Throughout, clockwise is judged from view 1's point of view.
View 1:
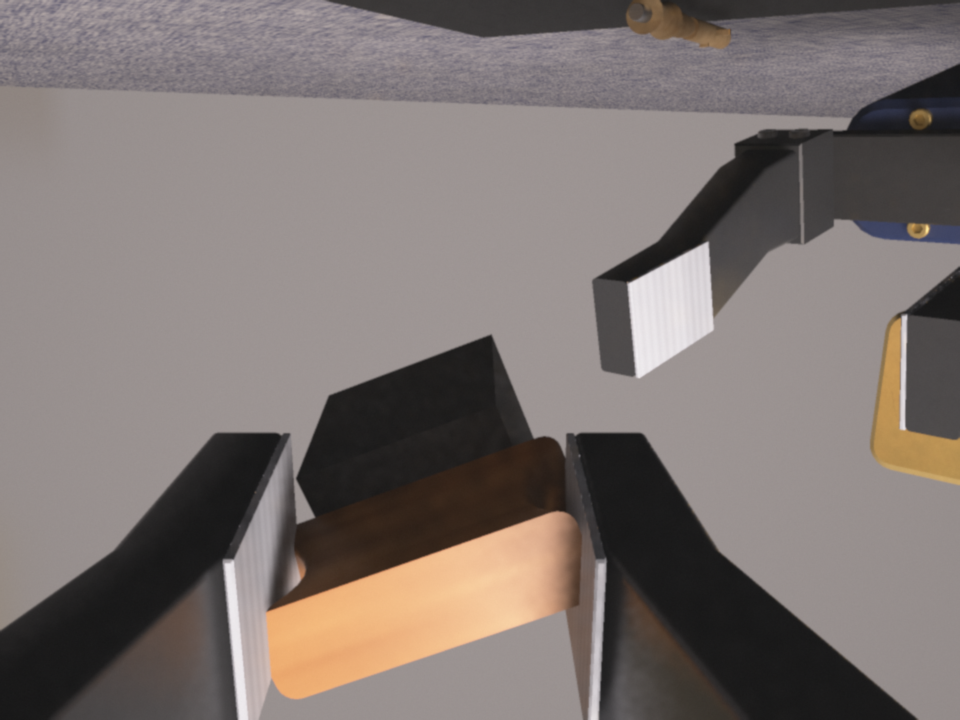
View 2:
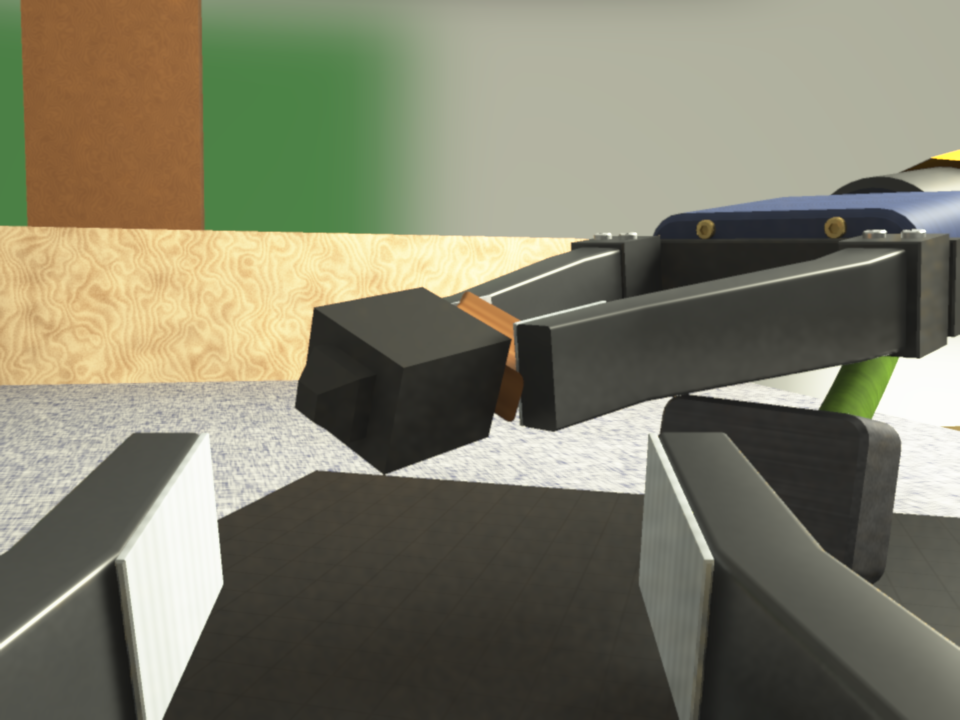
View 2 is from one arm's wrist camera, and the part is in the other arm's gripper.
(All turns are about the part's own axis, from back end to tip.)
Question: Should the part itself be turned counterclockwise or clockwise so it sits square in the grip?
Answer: clockwise
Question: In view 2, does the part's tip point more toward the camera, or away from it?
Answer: toward
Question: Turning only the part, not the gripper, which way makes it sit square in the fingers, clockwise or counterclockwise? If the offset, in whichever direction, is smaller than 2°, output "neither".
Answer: clockwise
